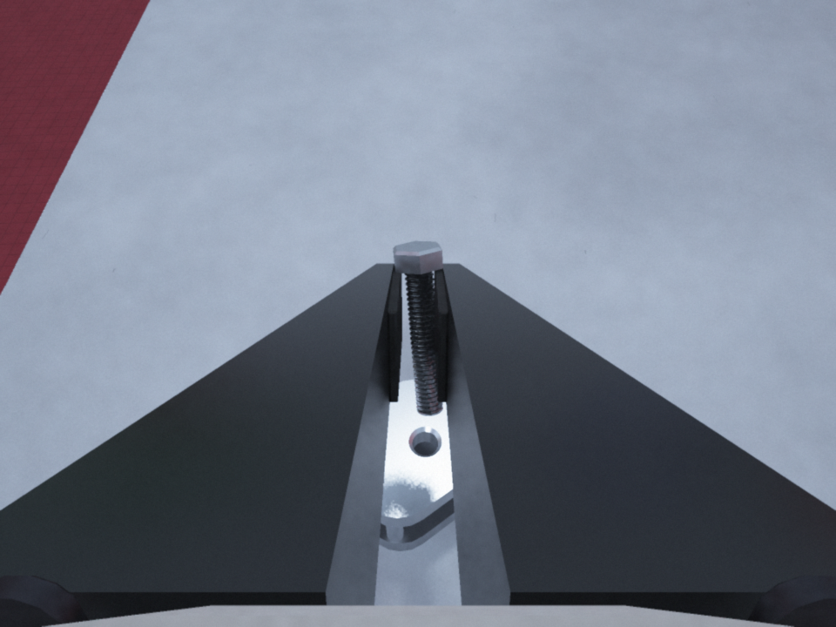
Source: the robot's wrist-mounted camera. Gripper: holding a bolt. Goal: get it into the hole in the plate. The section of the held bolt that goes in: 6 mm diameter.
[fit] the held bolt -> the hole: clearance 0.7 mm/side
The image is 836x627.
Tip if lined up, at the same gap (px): x=427, y=363
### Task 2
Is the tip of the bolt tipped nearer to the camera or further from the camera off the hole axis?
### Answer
Nearer
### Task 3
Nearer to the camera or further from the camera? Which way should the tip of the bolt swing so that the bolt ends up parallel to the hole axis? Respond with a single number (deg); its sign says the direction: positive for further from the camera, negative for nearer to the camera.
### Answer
32
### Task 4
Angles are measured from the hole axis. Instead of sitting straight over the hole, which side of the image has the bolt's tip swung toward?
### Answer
Right
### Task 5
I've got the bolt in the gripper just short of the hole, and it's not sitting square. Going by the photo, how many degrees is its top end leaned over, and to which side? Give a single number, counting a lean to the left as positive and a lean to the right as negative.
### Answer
6°
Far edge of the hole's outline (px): x=425, y=429
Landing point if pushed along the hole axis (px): x=427, y=482
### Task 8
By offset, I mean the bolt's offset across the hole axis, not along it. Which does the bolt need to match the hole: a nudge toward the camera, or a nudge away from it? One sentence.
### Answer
It needs a nudge away from the camera.
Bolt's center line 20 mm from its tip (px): x=423, y=325
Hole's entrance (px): x=425, y=441
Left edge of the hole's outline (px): x=412, y=441
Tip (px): x=430, y=410
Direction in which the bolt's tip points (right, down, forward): [0.08, 0.93, 0.35]
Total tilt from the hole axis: 32°
